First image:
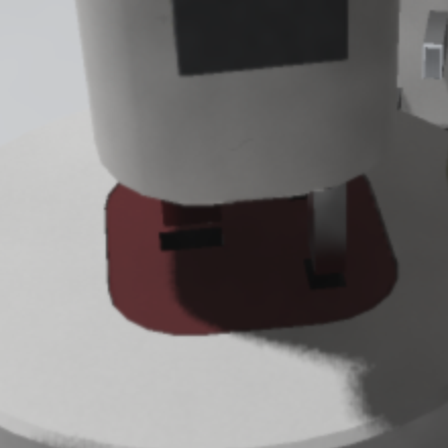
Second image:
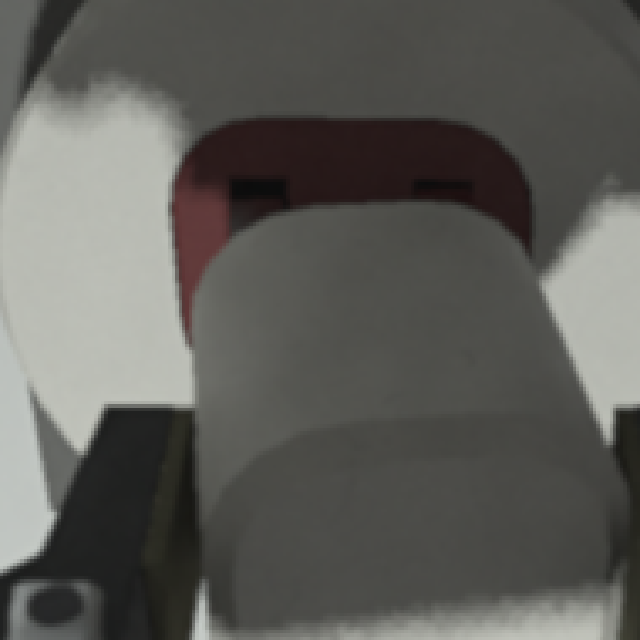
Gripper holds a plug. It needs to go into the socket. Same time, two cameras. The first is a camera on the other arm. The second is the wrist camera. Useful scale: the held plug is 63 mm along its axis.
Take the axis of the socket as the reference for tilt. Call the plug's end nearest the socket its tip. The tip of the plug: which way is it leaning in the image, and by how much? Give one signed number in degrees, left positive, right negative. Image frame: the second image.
9°
